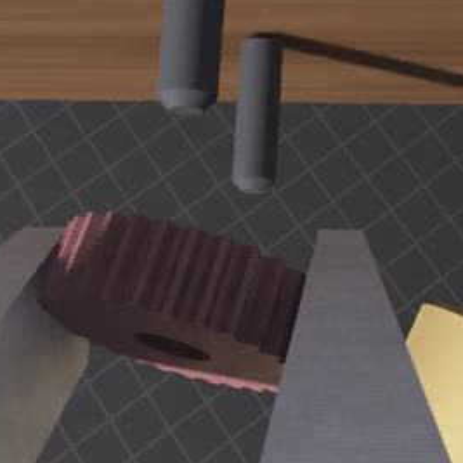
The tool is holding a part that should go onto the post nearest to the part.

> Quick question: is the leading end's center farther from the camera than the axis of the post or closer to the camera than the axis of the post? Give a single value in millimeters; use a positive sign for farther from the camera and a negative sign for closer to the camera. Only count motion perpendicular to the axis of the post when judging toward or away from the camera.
2
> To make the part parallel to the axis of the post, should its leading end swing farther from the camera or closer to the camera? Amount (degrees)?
9° closer
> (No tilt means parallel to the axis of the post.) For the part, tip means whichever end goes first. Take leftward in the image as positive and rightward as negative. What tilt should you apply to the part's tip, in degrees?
14°
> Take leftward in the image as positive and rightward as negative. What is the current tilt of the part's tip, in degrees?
-14°
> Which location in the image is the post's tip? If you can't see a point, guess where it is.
(185, 110)
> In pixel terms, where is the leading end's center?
(198, 268)
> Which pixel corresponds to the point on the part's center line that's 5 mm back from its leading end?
(182, 316)
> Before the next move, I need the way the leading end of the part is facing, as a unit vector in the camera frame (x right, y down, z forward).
[0.24, -0.84, 0.49]
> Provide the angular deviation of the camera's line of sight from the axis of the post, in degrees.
75
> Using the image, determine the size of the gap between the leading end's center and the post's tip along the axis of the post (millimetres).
16
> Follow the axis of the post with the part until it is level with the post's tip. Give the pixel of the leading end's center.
(210, 116)
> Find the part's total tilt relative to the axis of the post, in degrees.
17
